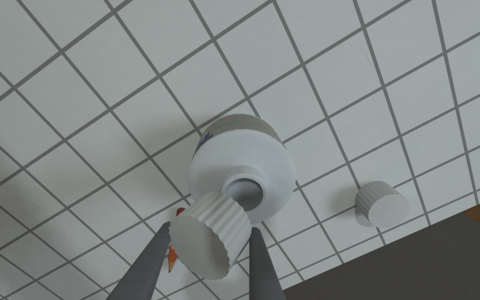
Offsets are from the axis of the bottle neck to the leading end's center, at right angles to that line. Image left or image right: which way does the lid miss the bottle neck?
Image left

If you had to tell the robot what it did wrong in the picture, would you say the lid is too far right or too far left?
I'd say it's too far left.

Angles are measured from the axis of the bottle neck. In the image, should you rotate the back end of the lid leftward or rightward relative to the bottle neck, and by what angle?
Rightward, 30°

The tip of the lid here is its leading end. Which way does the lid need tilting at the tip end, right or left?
Left

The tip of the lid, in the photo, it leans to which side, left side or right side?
right

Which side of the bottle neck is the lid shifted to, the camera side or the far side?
The far side, 7.2 mm.
